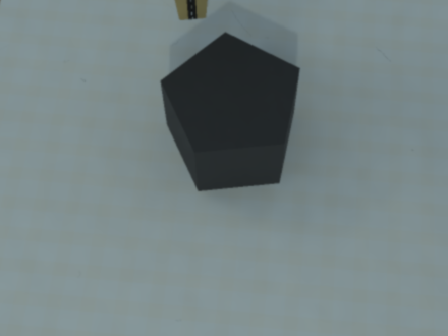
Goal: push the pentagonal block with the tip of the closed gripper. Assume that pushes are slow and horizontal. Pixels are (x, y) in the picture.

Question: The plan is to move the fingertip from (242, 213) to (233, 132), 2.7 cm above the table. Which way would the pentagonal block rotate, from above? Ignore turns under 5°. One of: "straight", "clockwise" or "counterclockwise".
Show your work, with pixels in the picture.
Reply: In the picture, it goes mostly up.
The center of mass is at (232, 116). Projected to the push's height, it's at (232, 111).
The push's line passes through the center of mass.
Pushing up, through the center of mass, slides it with almost no turn.
Answer: straight
